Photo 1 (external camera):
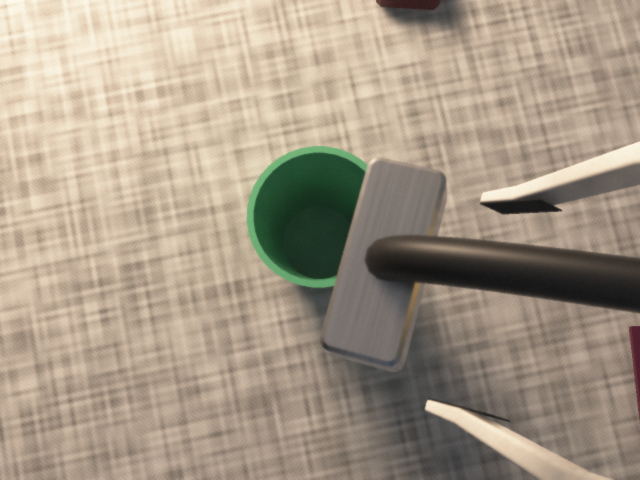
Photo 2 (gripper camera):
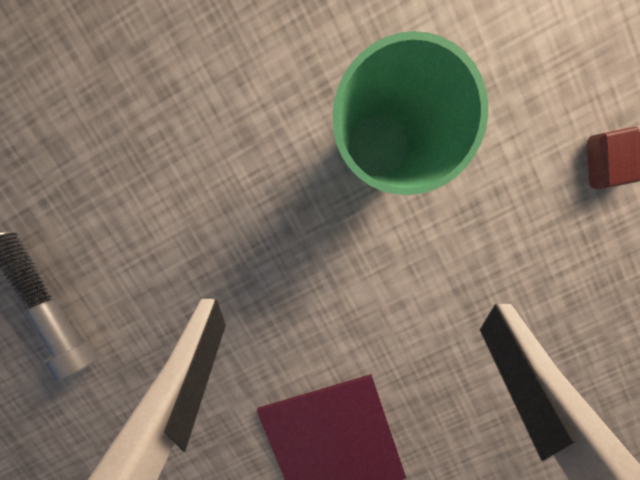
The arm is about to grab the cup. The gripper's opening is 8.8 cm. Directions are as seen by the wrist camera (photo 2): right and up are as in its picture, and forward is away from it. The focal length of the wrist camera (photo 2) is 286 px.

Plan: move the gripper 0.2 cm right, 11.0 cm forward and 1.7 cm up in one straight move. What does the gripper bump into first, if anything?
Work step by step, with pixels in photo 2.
Path of the gripper's tip: [353, 314] to [338, 250]
Height above the table: 14.0 cm to 2.9 cm
Nothing is in the way.
Answer: Nothing

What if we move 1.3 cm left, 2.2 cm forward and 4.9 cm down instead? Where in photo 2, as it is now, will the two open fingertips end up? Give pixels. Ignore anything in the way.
[208, 419] and [423, 424]

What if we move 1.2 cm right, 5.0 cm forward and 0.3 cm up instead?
[278, 280] and [452, 283]
